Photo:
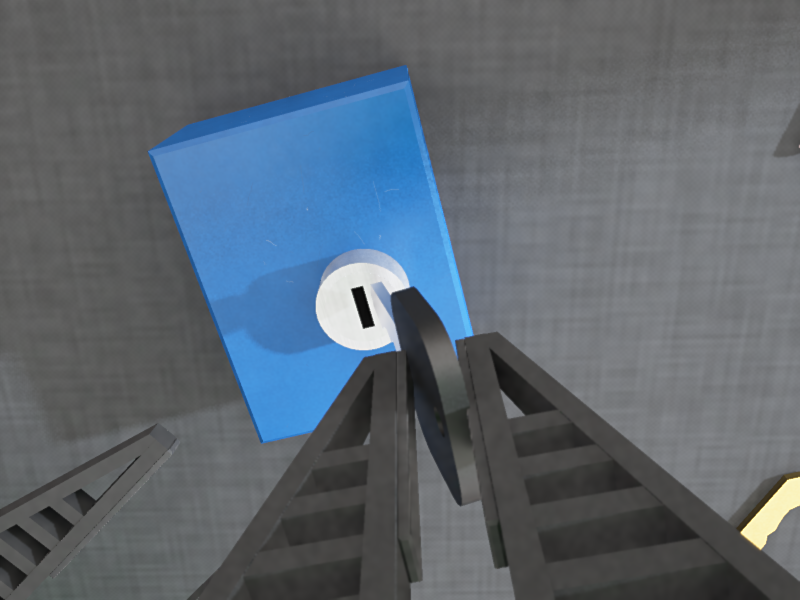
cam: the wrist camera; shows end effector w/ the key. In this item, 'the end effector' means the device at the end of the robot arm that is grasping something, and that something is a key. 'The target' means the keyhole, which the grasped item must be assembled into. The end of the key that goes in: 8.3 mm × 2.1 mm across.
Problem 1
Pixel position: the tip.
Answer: (377, 298)

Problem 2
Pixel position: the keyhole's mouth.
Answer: (363, 307)

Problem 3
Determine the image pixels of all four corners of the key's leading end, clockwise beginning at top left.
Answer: (370, 294), (381, 291), (384, 303), (373, 306)

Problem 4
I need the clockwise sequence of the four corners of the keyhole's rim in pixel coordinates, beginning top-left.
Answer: (350, 288), (363, 285), (375, 326), (362, 329)

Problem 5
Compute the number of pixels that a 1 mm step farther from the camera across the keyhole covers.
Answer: 4.9

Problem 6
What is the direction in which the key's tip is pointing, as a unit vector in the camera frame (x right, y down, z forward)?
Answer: [-0.21, -0.31, 0.93]

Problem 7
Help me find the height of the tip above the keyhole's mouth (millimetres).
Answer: 3.7 mm

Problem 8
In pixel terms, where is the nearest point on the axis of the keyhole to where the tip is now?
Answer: (362, 315)

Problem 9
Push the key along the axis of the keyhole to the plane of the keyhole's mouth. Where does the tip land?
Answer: (378, 291)

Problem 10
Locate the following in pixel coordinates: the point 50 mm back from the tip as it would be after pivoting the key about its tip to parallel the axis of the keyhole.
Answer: (368, 454)

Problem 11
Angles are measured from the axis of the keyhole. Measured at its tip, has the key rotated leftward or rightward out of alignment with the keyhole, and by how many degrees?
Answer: Leftward, 12°

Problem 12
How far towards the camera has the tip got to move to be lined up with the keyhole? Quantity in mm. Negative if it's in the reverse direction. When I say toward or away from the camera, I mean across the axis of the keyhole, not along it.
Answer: -3.5

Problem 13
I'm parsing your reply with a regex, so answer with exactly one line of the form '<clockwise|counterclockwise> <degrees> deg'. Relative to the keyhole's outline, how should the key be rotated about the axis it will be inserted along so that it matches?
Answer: counterclockwise 3 deg

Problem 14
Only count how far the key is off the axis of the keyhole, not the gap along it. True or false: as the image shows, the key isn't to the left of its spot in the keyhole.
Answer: True

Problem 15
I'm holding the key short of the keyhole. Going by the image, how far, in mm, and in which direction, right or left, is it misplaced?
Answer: 2.6 mm, right

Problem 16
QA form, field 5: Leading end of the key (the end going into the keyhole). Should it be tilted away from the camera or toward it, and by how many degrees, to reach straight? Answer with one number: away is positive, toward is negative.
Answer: -5°

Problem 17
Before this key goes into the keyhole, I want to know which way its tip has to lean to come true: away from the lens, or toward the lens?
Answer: Toward the lens
